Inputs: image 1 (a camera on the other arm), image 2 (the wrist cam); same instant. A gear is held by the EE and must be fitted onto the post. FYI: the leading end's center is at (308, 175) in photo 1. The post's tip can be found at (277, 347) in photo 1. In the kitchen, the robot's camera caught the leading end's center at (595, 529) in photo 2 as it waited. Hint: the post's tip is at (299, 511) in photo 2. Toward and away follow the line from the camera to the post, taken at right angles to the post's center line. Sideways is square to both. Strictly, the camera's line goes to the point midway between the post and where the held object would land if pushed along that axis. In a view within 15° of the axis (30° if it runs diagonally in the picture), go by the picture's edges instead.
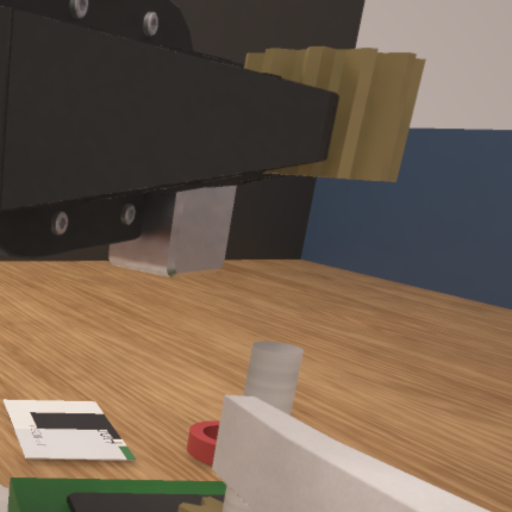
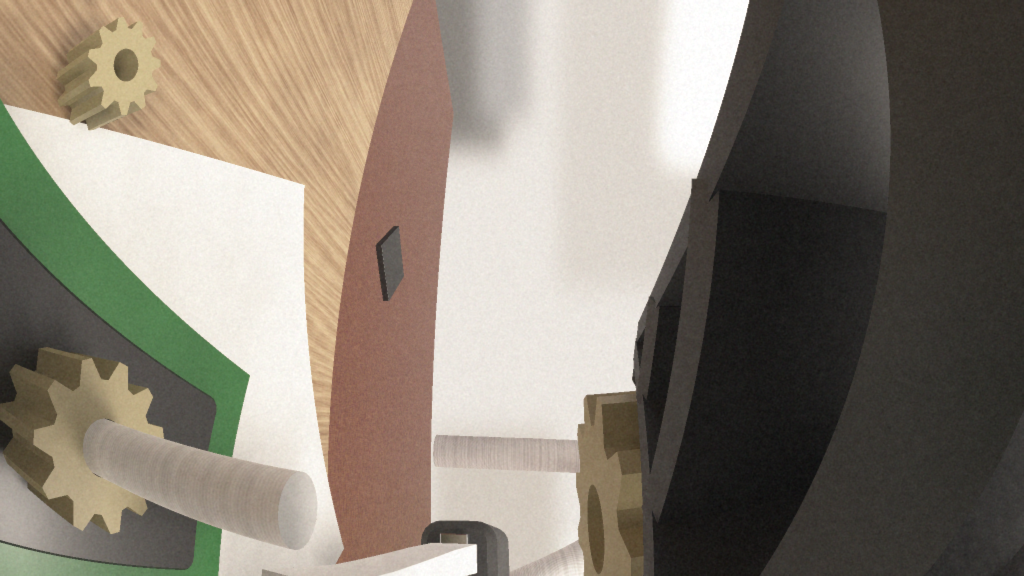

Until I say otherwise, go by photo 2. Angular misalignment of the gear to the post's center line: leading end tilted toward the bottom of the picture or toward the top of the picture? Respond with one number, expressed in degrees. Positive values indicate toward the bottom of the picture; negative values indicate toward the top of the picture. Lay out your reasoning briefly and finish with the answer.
Leading end at (595, 529)
10 mm back along its center line: (680, 516)
If it were straight, that would be at (679, 519)
The difference has a component of 2.5 px toward the top of the picture
At about 8.3 px/mm, that's 2.5 / 8.3 = 0.3 mm
Its back end leans asin(0.3 / 10) = 2° that way, so its leading end points toward the bottom of the picture
Answer: 2
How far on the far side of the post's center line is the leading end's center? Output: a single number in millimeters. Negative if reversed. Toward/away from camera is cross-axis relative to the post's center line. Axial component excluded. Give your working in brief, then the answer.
Photo 2: leading end at (595, 529), post at (299, 511)
Photo 1: leading end at (308, 175), post at (277, 347)
Let g be the gap along the axis, d the offset away from photo 2's camera, and s the offset downward in photo 2
s ≈ 0.0 mm
In photo 2 it looks 29.9 mm out along the axis: 0.88 g + 0.48 d = 29.9
In photo 1 it looks 34.0 mm out along the axis: 0.97 g - 0.2 d - 0.1 s = 34.0
Solving: g = 34.8 mm, d = -1.4 mm
Answer: -1.4
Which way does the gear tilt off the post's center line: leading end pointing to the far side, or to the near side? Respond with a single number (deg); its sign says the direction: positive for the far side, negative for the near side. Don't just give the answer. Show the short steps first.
Leading end at (595, 529)
10 mm back along its center line: (680, 516)
If it were straight, that would be at (679, 519)
The difference has a component of 1.0 px to the near side
At about 3.32 px/mm, that's 1.0 / 3.32 = 0.3 mm
Its back end leans asin(0.3 / 10) = 2° that way, so its leading end points to the far side
Answer: 2
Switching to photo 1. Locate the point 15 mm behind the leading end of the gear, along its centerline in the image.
(325, 94)
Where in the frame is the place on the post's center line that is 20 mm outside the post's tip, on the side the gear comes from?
(296, 251)
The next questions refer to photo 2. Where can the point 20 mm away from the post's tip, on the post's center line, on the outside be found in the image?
(461, 531)
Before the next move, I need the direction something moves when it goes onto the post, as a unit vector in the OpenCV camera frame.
[-1.00, 0.00, 0.00]
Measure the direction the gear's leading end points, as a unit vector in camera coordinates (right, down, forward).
[-1.00, 0.04, 0.01]
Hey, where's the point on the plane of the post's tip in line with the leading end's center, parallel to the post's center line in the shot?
(294, 510)
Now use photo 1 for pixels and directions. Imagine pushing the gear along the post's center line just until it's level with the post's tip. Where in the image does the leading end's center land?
(275, 346)
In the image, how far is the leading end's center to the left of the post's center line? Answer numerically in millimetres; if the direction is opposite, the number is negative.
0.5
